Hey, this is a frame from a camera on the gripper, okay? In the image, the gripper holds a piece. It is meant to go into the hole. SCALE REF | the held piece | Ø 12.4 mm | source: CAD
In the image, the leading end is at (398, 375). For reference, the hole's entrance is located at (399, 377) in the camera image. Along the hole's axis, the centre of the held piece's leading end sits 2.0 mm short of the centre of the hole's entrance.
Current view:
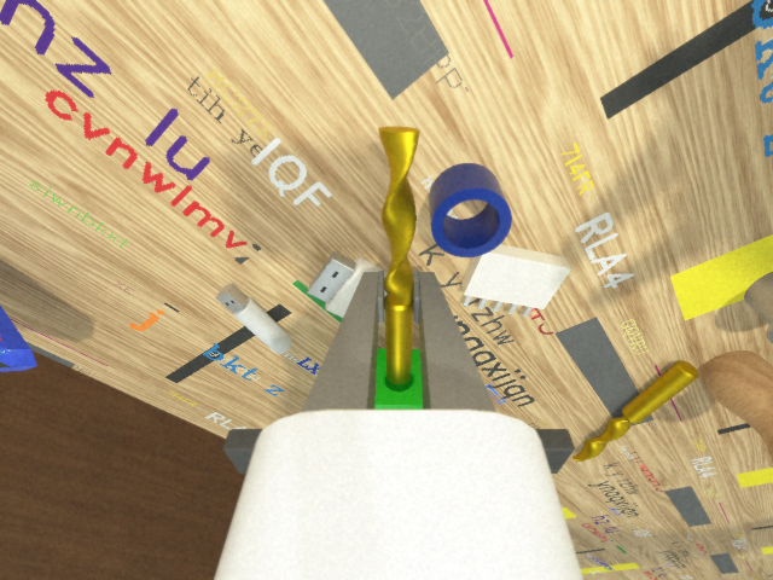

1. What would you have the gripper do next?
It's lined up and straight, so slide it straight in.
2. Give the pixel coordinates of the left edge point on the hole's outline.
(385, 377)
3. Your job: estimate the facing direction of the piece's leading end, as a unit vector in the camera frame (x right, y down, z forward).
[0.00, 0.75, 0.66]
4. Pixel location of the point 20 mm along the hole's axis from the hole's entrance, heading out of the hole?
(399, 353)
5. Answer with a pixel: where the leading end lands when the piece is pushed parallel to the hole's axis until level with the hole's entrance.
(398, 378)
